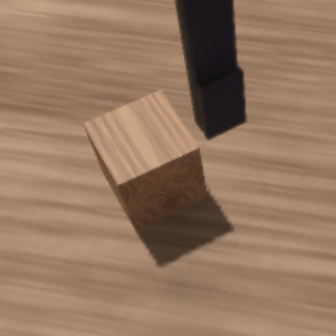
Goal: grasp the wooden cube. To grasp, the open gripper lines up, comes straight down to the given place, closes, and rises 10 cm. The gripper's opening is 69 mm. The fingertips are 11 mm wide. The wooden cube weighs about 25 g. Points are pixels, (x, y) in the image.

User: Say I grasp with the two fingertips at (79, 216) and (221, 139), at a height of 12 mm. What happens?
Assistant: It's held firmly, and lifts cleanly.
